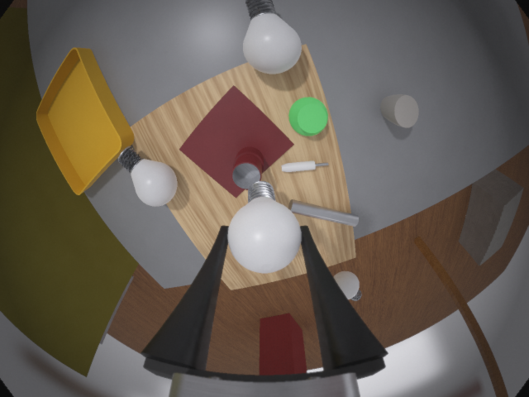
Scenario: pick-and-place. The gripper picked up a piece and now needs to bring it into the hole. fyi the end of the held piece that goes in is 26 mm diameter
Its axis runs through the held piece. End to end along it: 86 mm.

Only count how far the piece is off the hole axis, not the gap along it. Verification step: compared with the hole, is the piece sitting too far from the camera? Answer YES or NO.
YES
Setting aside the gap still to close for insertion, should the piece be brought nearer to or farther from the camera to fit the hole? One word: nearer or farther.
nearer
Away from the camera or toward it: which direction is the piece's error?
Away from the camera.
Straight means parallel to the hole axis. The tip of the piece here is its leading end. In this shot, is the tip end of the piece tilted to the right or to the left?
It's tilted to the left.
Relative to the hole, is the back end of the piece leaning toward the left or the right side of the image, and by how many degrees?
Toward the right side, 4 degrees
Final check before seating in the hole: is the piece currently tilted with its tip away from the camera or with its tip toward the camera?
It is tilted with its tip 8° toward the camera.
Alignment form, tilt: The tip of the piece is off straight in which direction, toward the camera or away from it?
The tip is off straight by 8° toward the camera.
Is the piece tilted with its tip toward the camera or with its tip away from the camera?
It's tilted 8° with its tip toward the camera.
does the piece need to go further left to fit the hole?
yes
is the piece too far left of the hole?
no
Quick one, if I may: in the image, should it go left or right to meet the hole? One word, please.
left
